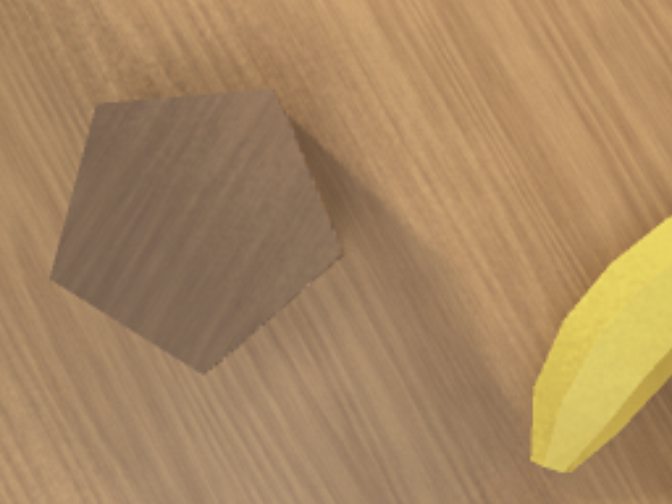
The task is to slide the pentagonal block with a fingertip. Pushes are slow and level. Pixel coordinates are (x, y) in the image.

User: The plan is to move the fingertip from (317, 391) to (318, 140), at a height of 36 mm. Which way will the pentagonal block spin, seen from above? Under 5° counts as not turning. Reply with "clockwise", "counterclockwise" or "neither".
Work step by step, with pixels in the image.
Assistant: In the image, it goes mostly up.
The center of mass is at (205, 221). Projected to the push's height, it's at (197, 219).
The push's line passes right of the center of mass.
Pushing up, right of the center of mass, turns it counterclockwise.
Answer: counterclockwise
